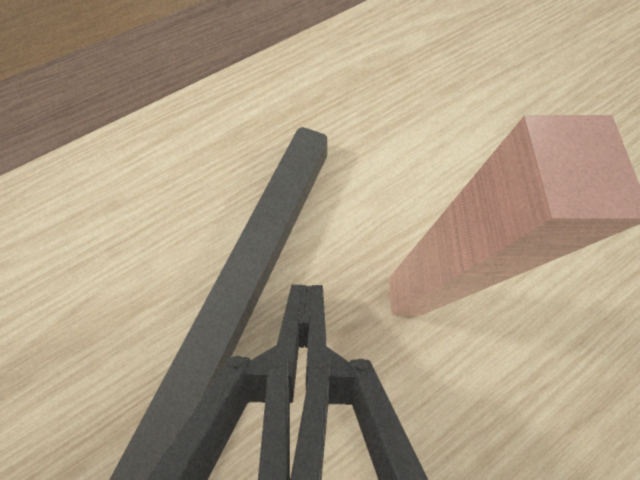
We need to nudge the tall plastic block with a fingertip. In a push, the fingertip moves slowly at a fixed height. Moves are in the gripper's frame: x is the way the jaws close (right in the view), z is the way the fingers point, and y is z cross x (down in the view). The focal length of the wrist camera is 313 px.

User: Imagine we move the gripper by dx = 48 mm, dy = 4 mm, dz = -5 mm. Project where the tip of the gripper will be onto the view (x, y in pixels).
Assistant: [402, 311]

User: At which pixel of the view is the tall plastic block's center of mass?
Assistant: [447, 264]

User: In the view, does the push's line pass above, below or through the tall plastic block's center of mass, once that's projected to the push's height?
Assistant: Below it

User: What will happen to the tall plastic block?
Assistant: It slides, and turns counterclockwise by about 40° (seen from above).
